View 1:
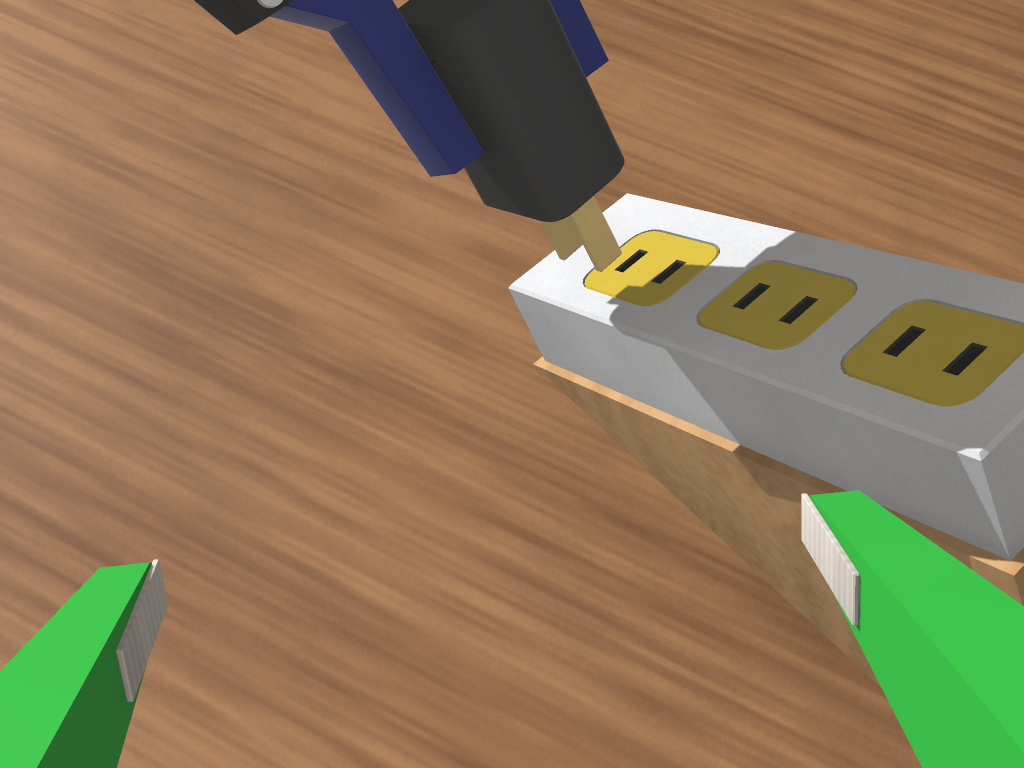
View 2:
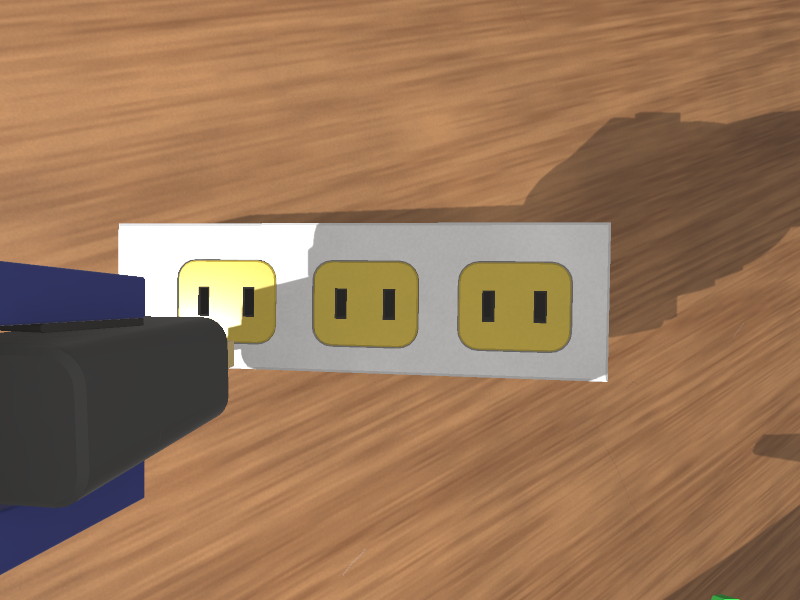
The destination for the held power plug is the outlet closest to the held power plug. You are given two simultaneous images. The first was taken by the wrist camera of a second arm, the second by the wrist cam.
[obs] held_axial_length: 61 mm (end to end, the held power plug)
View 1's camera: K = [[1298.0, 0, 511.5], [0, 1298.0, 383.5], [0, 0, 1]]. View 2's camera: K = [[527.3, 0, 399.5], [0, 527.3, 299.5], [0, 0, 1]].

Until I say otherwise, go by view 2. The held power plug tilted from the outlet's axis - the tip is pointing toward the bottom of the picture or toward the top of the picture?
up
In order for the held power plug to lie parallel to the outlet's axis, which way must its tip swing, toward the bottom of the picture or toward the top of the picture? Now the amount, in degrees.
down, 3°
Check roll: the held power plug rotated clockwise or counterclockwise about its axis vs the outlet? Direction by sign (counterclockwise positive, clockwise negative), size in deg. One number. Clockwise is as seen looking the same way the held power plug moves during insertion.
0
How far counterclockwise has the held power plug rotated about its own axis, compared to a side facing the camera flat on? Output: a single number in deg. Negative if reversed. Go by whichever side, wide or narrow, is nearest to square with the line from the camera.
-19
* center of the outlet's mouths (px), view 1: (649, 266)
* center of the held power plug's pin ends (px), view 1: (591, 257)
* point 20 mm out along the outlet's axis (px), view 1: (616, 188)
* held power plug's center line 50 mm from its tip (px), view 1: (484, 48)
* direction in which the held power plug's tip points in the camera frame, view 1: [0.43, 0.72, 0.54]
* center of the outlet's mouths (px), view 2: (225, 301)
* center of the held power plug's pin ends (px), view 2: (207, 352)
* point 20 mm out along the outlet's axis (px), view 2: (186, 303)
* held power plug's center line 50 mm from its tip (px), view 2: (48, 405)
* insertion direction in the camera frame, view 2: [0.13, -0.02, 0.99]
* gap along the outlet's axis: 11 mm
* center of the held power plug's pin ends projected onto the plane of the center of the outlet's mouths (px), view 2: (228, 347)
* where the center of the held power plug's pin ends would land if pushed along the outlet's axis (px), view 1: (610, 300)
